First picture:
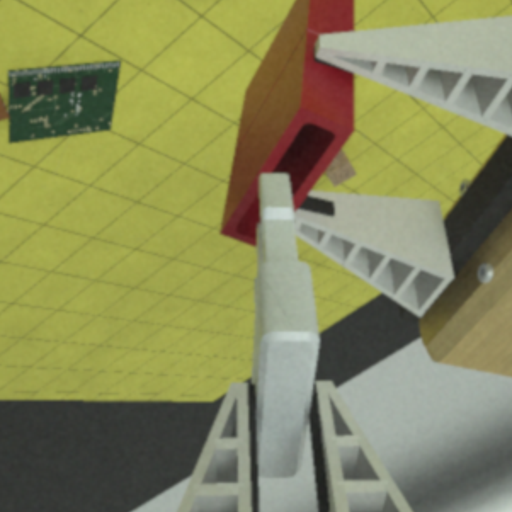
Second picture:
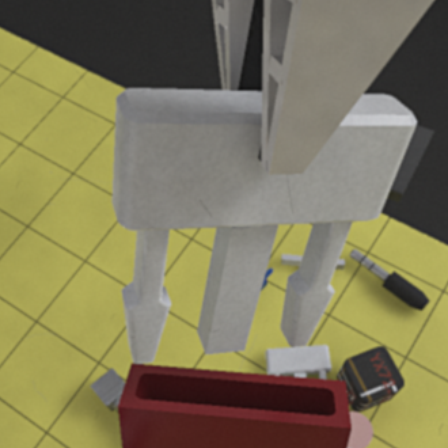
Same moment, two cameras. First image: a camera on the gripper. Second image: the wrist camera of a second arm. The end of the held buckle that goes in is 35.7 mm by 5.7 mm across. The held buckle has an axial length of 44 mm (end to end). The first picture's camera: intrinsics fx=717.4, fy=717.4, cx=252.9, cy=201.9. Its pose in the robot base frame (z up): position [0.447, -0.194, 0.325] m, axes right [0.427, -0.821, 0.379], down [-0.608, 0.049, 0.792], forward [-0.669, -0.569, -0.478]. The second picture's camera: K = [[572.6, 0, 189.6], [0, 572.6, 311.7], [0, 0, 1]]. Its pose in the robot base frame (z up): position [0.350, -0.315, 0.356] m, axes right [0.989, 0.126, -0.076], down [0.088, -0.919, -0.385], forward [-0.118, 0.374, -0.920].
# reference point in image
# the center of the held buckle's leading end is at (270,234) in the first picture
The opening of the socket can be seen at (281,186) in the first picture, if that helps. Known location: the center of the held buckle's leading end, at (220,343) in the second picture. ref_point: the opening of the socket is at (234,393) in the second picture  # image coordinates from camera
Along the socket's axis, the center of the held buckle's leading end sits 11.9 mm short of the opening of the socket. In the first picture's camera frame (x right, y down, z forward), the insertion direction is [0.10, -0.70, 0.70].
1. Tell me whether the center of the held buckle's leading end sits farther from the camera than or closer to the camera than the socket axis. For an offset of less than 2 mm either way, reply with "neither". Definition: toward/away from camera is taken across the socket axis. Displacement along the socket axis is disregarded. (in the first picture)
farther
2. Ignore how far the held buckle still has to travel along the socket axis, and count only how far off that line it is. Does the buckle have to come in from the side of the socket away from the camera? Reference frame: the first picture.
Yes
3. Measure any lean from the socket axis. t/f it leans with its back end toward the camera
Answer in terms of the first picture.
true
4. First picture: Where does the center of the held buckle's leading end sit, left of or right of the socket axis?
left
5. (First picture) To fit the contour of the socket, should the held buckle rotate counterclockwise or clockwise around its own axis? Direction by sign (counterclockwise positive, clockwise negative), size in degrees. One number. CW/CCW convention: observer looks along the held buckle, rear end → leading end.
-22.2
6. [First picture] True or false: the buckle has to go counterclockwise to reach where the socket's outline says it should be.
False.
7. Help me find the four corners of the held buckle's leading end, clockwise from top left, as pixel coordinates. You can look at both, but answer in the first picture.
(259,173), (289,173), (279,288), (254,288)
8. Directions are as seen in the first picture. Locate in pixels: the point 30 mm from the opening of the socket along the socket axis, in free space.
(270,296)
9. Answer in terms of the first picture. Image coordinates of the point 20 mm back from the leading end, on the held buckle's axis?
(275,307)
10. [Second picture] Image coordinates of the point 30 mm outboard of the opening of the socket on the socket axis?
(243,256)
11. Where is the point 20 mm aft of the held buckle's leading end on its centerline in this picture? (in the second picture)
(240,252)
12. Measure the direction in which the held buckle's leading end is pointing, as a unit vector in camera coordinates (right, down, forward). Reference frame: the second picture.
[-0.13, 0.74, 0.66]
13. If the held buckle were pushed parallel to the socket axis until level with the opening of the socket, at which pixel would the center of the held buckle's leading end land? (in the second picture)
(218,391)
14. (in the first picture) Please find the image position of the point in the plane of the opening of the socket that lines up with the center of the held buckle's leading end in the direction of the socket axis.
(274,195)
